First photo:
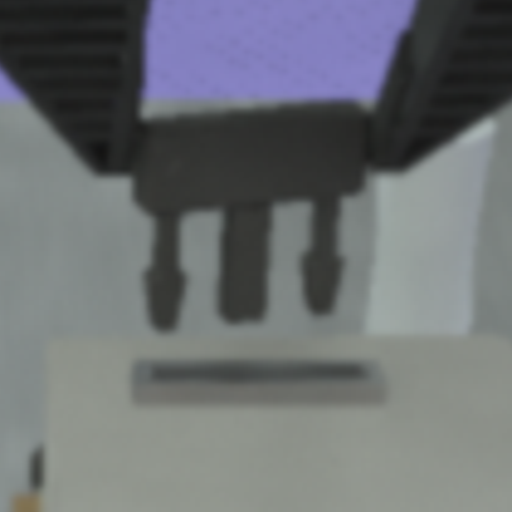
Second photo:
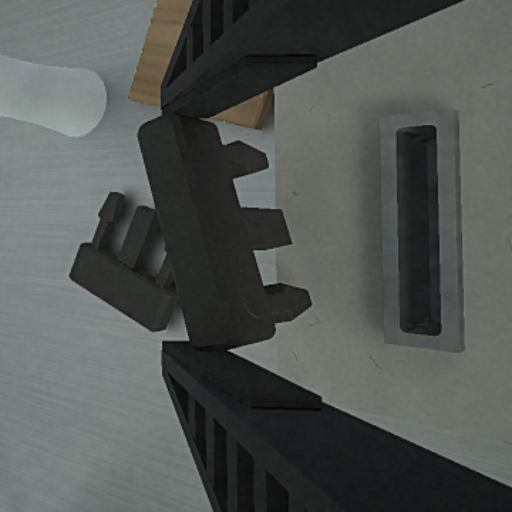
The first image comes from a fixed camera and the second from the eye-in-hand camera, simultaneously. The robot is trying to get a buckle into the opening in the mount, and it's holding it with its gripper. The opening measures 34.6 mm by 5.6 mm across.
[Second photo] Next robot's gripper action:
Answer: Turn the buckle 15.5° clockwise, as seen from its rear end. Shift the buckle 22.5 mm closer to the camera. Then slide it straight in.

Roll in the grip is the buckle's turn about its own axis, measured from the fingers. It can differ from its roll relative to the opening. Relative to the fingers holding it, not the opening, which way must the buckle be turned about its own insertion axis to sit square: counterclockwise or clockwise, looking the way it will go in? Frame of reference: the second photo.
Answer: Clockwise
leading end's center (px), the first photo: (241, 318)
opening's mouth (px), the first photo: (257, 372)
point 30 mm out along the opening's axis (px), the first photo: (268, 190)
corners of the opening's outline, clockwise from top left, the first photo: (145, 365), (366, 365), (371, 379), (148, 379)
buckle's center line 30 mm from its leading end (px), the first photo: (251, 144)
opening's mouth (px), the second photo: (417, 229)
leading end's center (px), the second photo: (274, 229)
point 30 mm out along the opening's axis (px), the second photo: (358, 228)
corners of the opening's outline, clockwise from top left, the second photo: (395, 128), (436, 124), (441, 336), (399, 332)
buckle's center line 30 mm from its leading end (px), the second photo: (197, 229)
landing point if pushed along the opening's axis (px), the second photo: (275, 229)
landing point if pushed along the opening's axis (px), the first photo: (241, 319)

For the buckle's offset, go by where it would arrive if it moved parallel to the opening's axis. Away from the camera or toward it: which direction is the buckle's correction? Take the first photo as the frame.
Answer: Toward the camera.

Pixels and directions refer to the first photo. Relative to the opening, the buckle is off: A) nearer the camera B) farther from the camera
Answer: B
